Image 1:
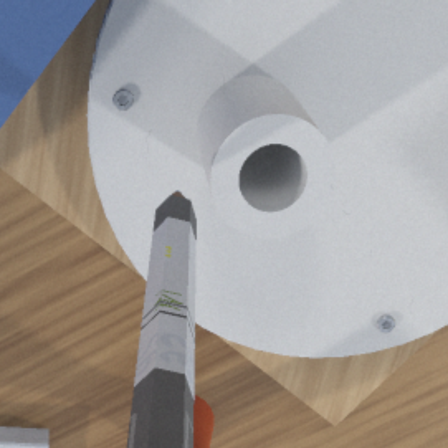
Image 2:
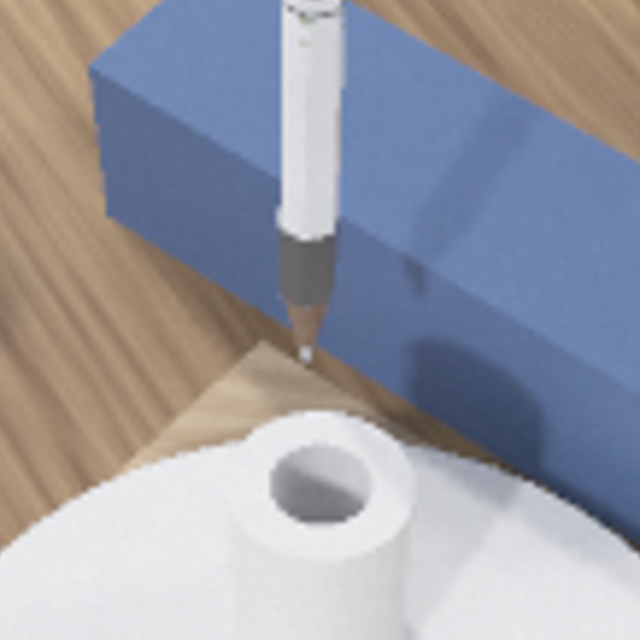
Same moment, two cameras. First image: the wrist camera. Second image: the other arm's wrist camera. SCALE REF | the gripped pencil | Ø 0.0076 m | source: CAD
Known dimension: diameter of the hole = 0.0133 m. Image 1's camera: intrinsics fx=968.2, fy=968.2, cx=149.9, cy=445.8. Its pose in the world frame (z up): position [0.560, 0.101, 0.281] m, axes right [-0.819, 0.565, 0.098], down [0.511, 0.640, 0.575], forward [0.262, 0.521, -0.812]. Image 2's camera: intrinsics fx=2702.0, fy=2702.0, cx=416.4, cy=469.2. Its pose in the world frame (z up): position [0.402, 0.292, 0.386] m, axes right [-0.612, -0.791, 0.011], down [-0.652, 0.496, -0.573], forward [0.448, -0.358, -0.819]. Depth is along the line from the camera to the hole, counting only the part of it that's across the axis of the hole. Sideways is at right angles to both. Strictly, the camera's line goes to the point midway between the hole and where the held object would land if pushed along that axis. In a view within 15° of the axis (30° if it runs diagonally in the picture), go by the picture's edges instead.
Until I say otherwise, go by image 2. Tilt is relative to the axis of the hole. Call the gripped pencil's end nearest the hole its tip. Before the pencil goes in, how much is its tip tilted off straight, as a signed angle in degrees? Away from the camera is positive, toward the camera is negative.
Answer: -4.8°
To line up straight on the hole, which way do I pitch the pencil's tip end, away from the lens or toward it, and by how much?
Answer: Away from the lens, 4.8°
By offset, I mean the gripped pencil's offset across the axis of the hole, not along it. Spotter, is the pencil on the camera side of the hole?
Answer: No
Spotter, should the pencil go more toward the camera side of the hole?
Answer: Yes
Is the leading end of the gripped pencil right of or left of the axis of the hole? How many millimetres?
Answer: 3 mm left
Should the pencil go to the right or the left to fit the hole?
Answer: It should go to the right.
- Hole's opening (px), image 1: (272, 178)
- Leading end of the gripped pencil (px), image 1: (177, 191)
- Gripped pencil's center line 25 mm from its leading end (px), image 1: (174, 239)
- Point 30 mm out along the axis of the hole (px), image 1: (299, 232)
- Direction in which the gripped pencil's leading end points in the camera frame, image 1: [0.05, -0.54, 0.84]
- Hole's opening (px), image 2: (320, 484)
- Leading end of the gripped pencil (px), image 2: (305, 360)
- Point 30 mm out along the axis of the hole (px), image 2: (328, 329)
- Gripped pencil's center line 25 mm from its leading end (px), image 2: (309, 216)
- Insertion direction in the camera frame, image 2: [-0.06, 0.62, 0.78]
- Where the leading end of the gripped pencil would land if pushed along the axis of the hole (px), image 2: (305, 374)
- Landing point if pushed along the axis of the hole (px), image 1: (176, 187)
